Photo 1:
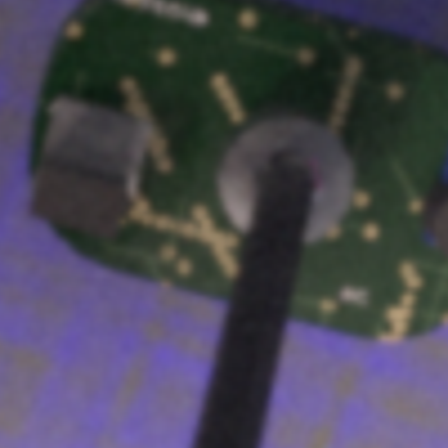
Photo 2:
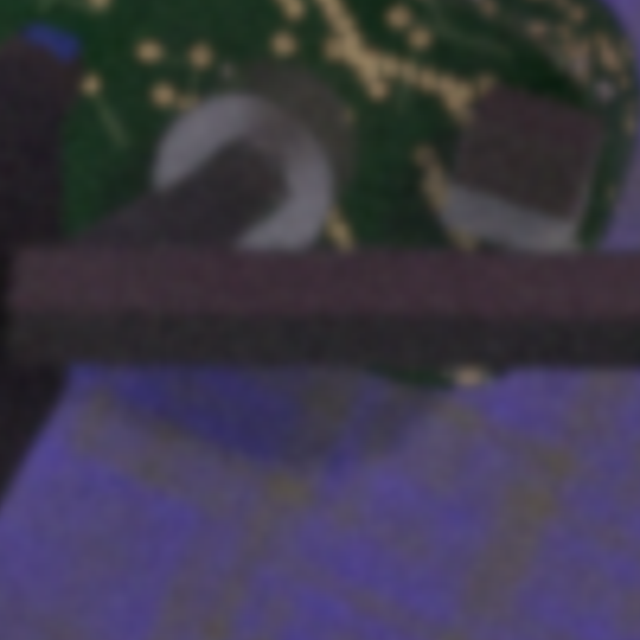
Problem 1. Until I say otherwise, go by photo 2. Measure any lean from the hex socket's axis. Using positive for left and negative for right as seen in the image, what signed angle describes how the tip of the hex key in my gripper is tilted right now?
12°
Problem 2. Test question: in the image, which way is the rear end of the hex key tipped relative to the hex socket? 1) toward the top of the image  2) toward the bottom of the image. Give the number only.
1
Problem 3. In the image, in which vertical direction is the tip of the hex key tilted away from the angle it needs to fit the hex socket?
Down
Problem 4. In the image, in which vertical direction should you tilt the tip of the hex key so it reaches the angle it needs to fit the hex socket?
Up
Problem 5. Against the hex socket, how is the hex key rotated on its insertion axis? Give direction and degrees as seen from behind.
Anticlockwise 16°
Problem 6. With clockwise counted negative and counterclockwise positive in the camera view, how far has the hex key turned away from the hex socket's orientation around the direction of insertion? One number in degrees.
+16°
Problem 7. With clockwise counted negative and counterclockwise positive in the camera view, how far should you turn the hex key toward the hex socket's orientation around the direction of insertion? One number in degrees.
-16°
